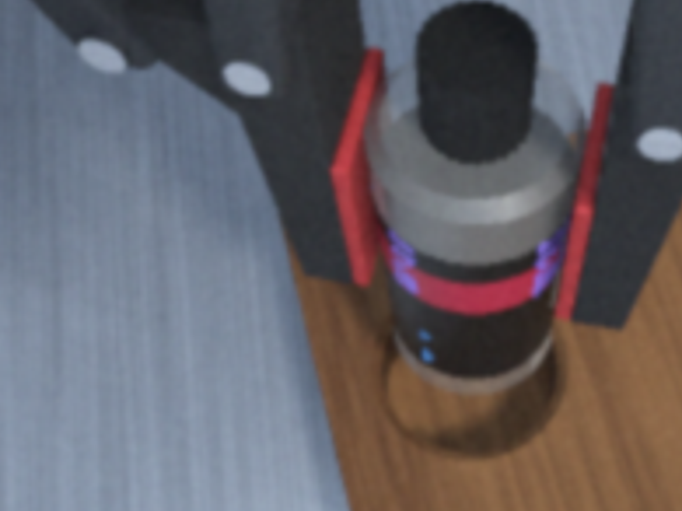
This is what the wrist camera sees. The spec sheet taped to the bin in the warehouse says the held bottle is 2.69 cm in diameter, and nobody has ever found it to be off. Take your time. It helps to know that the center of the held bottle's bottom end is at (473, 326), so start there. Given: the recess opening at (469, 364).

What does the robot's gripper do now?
Tilt the held bottle's back end 5 degrees towards the camera, pivoting on its bottom. Shift the held bottle 4.0 mm towards the camera. Then slide it straight in.

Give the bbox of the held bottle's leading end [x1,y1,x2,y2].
[406, 269, 539, 387]

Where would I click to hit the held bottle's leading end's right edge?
(539, 328)

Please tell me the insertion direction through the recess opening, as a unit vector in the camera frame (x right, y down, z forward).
[-0.01, 0.32, 0.95]

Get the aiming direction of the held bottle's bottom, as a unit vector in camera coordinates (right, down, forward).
[0.00, 0.40, 0.92]

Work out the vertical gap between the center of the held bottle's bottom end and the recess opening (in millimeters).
8.0

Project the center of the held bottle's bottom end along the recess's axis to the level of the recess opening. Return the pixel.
(472, 343)

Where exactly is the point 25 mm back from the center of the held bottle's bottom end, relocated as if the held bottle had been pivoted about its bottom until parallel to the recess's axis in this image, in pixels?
(475, 263)
